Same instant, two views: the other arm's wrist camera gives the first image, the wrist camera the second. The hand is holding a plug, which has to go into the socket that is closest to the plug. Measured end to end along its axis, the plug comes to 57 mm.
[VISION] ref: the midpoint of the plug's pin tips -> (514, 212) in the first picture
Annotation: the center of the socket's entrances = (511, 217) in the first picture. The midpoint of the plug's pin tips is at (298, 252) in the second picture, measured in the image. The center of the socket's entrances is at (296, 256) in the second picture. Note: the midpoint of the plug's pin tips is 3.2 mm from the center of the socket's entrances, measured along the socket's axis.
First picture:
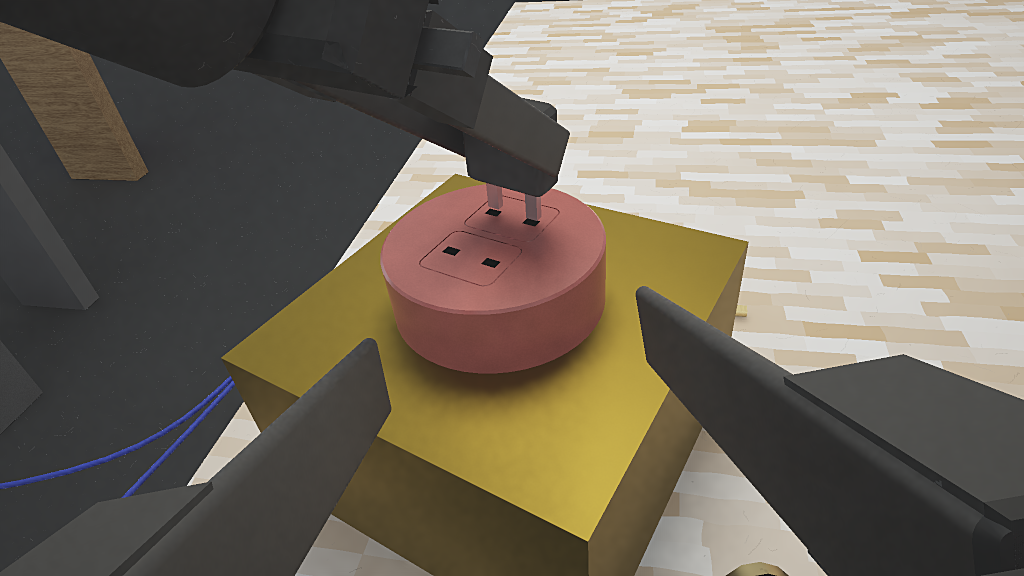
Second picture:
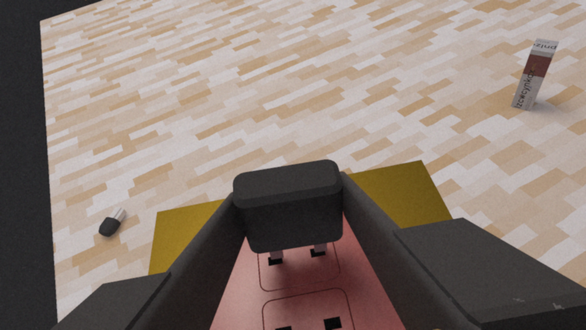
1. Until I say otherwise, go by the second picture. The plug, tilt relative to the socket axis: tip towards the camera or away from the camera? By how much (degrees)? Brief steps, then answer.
If it were straight, the plug would be seen about 31° from end-on
It's seen about 30° from end-on
Its tail end leans 31 - 30 = 1° towards the camera, so its tip points away from the camera
Answer: away, 1°

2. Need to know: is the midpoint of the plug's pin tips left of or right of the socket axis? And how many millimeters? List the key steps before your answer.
Tip at (298, 252), socket at (296, 256)
Gap along the axis ≈ 3.2 mm
Pushed straight in, it lands at (299, 255)
Its miss has a component of 3.4 px right
Scale that way ≈ 1.96 px/mm
Offset = 3.4 / 1.96 = 1.7 mm
Answer: right, 1.7 mm

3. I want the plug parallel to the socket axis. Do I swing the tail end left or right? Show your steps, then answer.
Tip at (298, 252)
50 mm back along its center line: (287, 189)
If it were straight, that would be at (283, 189)
The difference has a component of 4.3 px right
At about 2.47 px/mm, that's 4.3 / 2.47 = 1.7 mm
Its tail end leans asin(1.7 / 50) = 2° that way, so its tip points left
Answer: left
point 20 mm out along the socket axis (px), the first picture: (508, 181)
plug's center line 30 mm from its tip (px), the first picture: (510, 157)
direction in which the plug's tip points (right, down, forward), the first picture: [0.06, 0.76, 0.65]
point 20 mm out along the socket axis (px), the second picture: (290, 234)
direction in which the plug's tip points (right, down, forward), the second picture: [0.10, 0.67, 0.73]
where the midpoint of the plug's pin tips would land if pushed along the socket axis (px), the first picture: (515, 217)

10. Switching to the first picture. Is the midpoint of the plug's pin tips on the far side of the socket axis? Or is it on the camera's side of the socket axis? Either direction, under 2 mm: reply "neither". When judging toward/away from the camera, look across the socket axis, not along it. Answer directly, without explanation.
neither
